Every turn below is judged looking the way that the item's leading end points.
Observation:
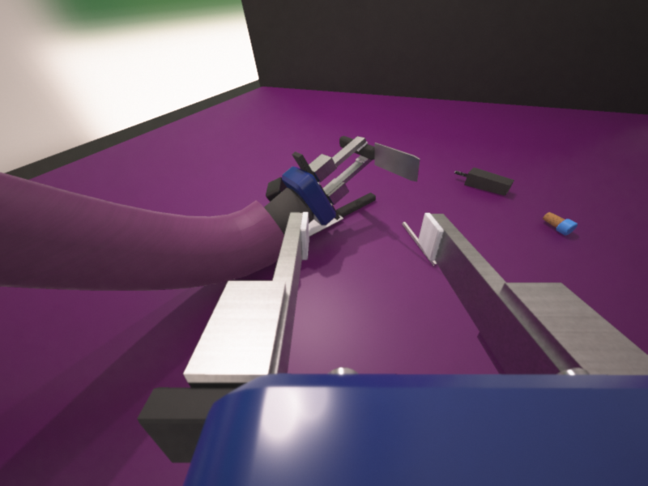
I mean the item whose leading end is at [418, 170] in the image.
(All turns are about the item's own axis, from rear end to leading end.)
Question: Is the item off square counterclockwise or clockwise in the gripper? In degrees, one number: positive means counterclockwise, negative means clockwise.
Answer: 20.1
